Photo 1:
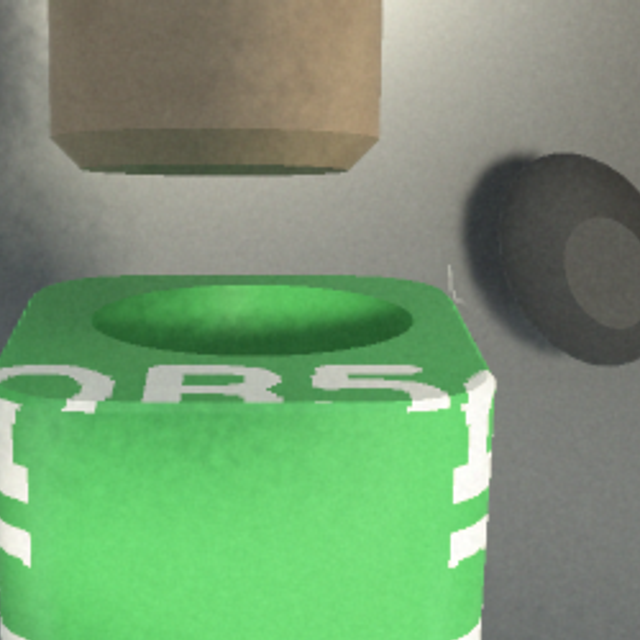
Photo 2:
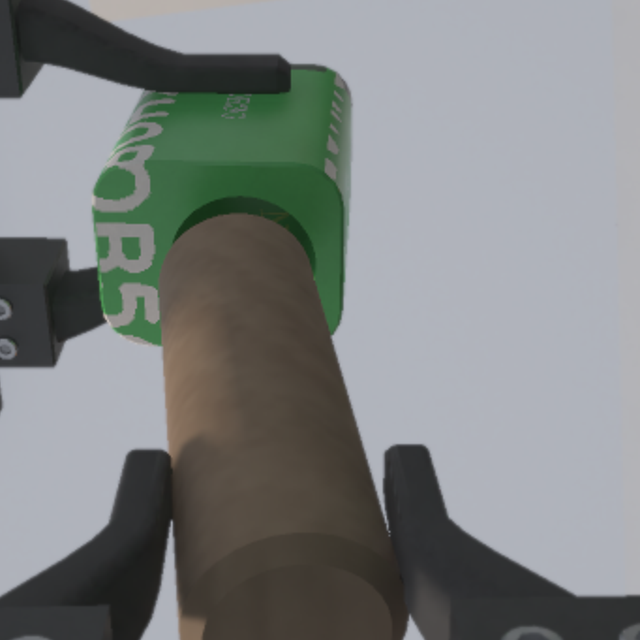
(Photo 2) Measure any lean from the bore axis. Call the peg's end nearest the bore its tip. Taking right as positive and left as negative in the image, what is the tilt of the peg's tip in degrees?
-10°
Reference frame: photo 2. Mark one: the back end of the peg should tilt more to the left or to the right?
left
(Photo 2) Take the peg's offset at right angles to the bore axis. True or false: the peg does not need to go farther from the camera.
False
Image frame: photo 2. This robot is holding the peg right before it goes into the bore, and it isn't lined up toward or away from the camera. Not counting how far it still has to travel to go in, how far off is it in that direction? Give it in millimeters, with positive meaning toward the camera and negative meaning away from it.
+2.4 mm
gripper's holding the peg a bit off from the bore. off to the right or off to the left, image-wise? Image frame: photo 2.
to the left
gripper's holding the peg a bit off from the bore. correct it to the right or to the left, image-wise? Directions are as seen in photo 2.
to the right
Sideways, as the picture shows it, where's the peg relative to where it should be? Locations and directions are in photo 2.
Too far left
